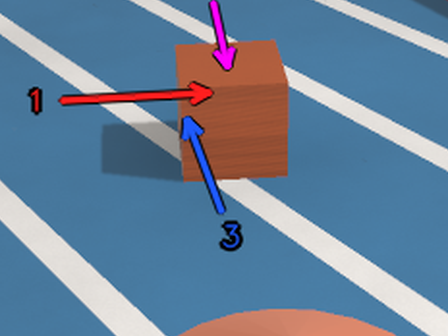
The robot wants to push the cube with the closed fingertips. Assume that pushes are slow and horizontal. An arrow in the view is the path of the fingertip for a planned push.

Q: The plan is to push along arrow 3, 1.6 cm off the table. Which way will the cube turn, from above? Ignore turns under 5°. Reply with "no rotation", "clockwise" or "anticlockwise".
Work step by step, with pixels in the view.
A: The push goes from [221, 210] to [187, 120].
In the view, it goes mostly up.
The center of mass is at [230, 109].
The push's line passes left of the center of mass.
Pushing up, left of the center of mass, turns it clockwise.
Answer: clockwise
